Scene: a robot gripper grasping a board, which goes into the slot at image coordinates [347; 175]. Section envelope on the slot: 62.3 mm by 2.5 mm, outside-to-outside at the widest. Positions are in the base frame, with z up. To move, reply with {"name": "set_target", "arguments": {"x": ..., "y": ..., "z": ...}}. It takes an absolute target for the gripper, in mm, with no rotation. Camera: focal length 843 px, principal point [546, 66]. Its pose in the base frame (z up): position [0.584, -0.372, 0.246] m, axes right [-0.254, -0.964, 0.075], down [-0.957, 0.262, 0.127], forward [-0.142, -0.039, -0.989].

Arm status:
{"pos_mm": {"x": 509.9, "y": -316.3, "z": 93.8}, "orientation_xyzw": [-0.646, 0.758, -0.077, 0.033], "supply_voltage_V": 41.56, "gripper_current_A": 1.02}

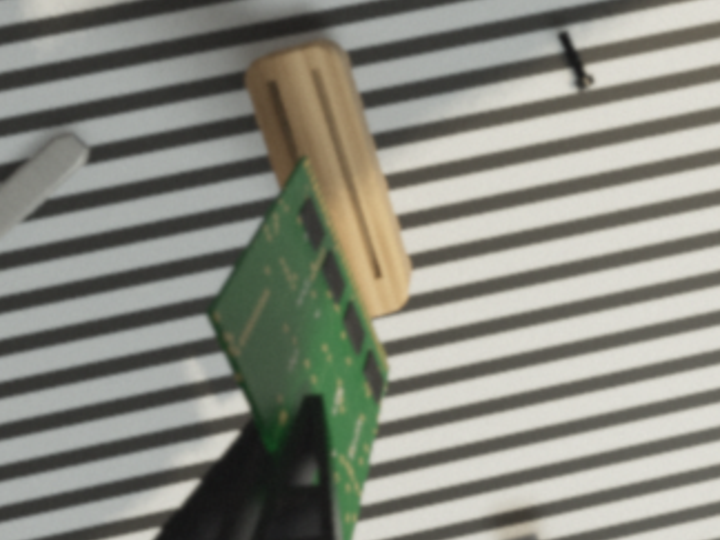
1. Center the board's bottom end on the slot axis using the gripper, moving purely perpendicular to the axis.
{"name": "set_target", "arguments": {"x": 525.7, "y": -316.1, "z": 93.8}}
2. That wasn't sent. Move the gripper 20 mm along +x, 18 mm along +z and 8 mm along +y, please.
{"name": "set_target", "arguments": {"x": 529.9, "y": -308.3, "z": 111.8}}
